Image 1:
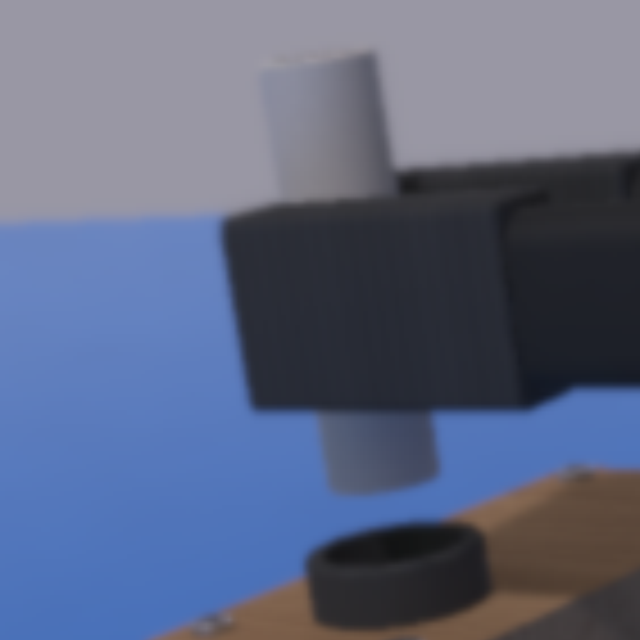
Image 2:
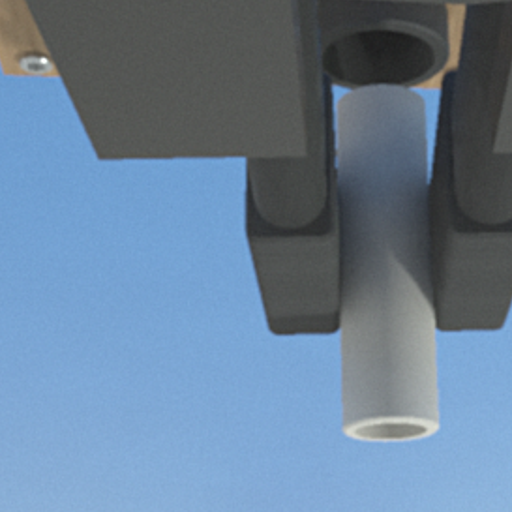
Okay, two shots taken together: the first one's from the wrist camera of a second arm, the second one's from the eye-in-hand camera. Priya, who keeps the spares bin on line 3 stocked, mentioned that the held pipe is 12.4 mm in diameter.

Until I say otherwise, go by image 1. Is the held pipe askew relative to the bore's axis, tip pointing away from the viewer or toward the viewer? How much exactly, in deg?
0 degrees
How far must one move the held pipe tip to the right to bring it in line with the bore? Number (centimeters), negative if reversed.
-0.02
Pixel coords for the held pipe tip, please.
(384, 480)
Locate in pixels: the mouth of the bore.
(393, 544)
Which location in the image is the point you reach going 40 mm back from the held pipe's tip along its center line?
(325, 114)
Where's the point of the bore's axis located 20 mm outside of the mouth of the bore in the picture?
(365, 367)
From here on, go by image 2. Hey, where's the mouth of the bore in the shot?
(378, 59)
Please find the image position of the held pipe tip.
(380, 106)
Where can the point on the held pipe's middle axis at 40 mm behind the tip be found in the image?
(389, 385)
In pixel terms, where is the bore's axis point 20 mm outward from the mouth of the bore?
(382, 191)
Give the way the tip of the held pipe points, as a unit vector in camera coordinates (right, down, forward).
[-0.03, -0.96, 0.29]
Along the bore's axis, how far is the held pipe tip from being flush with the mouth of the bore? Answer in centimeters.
0.74 cm
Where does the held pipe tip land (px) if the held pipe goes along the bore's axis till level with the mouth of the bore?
(379, 58)
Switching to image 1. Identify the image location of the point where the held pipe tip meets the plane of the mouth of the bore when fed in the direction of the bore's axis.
(395, 545)
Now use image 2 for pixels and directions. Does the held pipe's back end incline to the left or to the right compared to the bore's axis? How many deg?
0 degrees
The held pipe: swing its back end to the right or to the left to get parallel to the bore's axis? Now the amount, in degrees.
0 degrees
